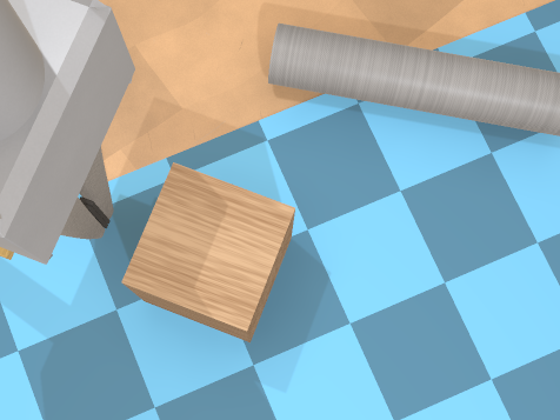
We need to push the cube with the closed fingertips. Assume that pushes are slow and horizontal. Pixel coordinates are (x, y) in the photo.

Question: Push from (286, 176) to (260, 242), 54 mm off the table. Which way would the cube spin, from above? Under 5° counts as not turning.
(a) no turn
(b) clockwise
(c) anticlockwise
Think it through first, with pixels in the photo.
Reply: In the photo, it goes mostly down.
The center of mass is at (214, 258). Projected to the push's height, it's at (210, 249).
The push's line passes right of the center of mass.
Pushing down, right of the center of mass, turns it clockwise.
Answer: b
